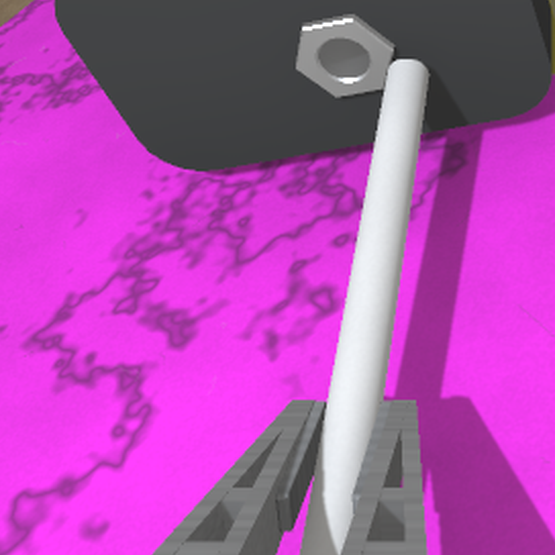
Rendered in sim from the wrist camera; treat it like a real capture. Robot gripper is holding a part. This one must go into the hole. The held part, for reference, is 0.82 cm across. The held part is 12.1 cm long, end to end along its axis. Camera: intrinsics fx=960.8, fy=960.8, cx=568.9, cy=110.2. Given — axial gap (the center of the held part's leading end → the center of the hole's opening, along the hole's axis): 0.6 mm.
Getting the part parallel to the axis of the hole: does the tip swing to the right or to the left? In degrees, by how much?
right, 1 deg
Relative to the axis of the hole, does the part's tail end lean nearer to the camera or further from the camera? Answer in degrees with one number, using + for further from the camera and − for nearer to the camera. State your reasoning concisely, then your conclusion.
If it were straight, the part would be seen about 39° from end-on
It's seen about 46° from end-on
Its tail end leans 46 - 39 = 7° further from the camera, so its tip points nearer to the camera
Final answer: 7
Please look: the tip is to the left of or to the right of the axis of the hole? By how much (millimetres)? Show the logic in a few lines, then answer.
Tip at x=408, y=73, hole at x=343, y=60
Gap along the axis ≈ 0.6 mm
Pushed straight in, it lands at x=408, y=71
Its miss has a component of 65.9 px to the right
Scale that way ≈ 5.12 px/mm
Offset = 65.9 / 5.12 = 12.9 mm
Final answer: right, 12.9 mm
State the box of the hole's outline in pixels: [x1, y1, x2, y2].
[317, 40, 369, 80]
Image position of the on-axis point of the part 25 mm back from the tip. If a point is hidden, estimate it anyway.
x=392, y=170
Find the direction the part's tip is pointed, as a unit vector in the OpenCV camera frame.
[0.00, -0.73, 0.68]
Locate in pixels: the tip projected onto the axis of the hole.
x=343, y=62
